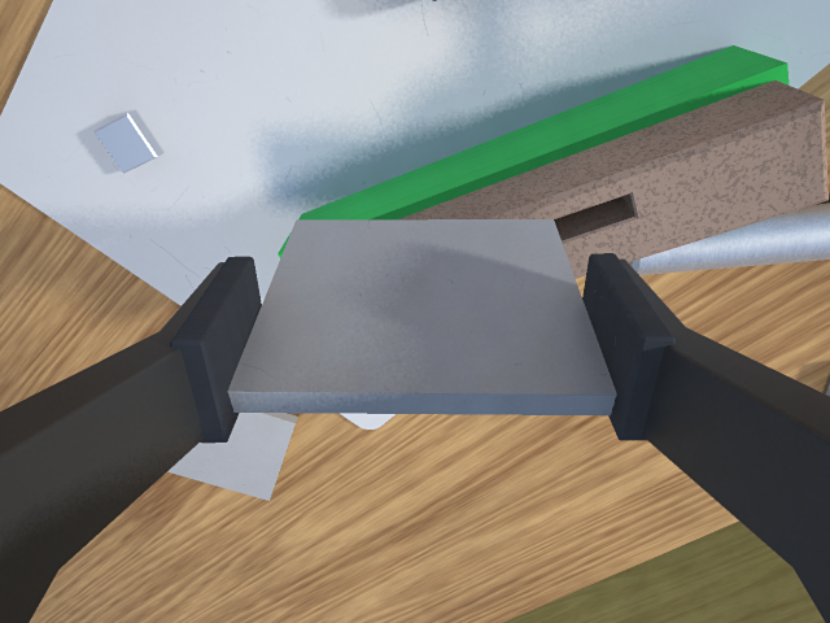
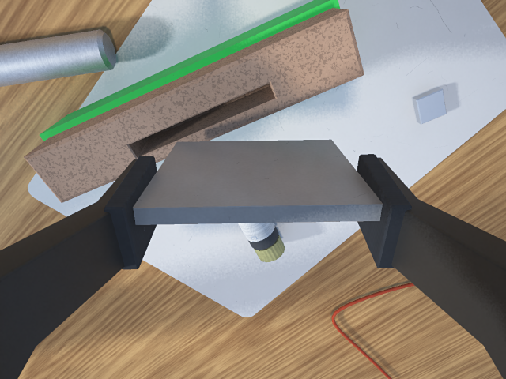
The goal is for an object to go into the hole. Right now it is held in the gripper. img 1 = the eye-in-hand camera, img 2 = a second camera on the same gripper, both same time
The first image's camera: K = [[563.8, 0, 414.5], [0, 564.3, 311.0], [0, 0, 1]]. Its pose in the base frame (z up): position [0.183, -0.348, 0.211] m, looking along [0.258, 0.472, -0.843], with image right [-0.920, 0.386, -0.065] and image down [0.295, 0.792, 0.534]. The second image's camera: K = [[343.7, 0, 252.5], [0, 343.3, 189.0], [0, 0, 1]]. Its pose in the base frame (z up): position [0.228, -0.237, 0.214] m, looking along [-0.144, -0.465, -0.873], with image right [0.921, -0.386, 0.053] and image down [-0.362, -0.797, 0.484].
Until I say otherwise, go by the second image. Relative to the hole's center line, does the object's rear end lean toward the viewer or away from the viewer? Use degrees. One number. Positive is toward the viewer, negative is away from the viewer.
+5

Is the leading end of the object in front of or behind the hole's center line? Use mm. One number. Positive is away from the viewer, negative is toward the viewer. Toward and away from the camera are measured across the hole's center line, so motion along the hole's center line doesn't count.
+7.3

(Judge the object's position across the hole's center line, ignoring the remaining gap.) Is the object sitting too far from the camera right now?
Yes

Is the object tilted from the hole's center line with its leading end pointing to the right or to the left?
Right

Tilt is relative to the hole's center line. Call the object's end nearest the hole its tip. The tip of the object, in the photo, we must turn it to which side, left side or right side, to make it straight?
left

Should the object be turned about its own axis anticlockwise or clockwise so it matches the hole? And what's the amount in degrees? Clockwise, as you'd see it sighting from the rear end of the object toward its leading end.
Anticlockwise, 22°

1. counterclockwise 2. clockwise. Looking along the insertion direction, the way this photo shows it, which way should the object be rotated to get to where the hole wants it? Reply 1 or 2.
1

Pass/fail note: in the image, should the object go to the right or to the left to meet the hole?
To the left

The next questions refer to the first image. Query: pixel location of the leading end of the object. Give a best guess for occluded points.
(424, 228)

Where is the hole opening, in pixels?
(508, 248)

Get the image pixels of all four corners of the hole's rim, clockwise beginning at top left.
(392, 275), (630, 194), (635, 217), (401, 294)

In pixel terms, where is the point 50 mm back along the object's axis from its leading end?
(421, 351)

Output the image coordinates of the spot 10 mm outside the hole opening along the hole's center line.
(511, 264)

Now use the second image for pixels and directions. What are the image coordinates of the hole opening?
(200, 122)

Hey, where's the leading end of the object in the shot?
(254, 146)

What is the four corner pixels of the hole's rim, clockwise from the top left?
(128, 145), (269, 83), (275, 98), (136, 158)

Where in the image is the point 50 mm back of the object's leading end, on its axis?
(256, 193)

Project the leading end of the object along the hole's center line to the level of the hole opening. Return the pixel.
(253, 140)

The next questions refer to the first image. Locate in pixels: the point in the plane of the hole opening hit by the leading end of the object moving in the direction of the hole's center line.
(425, 216)

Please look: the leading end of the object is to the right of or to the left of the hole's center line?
Left

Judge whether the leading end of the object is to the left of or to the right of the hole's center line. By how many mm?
Left, 23.1 mm
